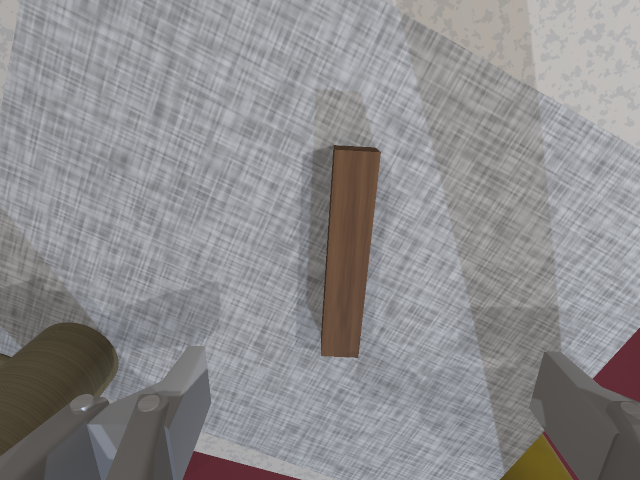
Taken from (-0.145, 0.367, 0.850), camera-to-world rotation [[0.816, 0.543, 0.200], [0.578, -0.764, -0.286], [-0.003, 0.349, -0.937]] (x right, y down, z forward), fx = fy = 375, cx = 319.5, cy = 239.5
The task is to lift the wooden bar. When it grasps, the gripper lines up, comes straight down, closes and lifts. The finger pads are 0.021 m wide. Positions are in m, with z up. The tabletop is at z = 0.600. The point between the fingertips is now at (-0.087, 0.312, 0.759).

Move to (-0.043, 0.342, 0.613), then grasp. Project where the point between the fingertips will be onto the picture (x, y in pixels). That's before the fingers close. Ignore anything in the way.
(424, 228)

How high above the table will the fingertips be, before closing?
0.013 m

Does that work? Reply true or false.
false

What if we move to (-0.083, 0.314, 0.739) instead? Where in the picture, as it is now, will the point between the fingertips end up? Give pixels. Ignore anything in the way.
(376, 340)

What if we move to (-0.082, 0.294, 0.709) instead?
(341, 331)

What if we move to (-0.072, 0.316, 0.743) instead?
(406, 357)

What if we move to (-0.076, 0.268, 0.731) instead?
(319, 413)

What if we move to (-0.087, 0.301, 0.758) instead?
(349, 400)

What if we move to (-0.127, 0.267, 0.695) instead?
(229, 307)
